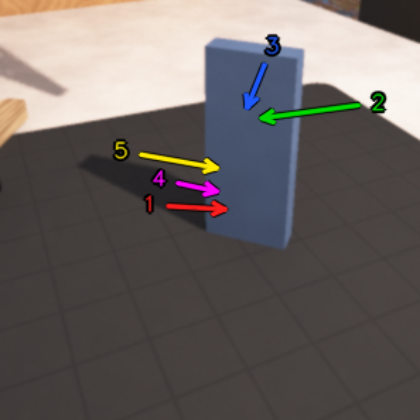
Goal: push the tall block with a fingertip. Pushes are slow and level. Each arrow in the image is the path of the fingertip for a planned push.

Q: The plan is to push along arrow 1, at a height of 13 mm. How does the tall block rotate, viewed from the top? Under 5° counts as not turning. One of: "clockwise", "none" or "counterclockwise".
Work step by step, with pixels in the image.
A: The push goes from [168, 206] to [224, 209].
In the image, it goes mostly right.
The center of mass is at [251, 148]. Projected to the push's height, it's at [249, 211].
The push's line passes through the center of mass.
Pushing right, through the center of mass, slides it with almost no turn.
Answer: none
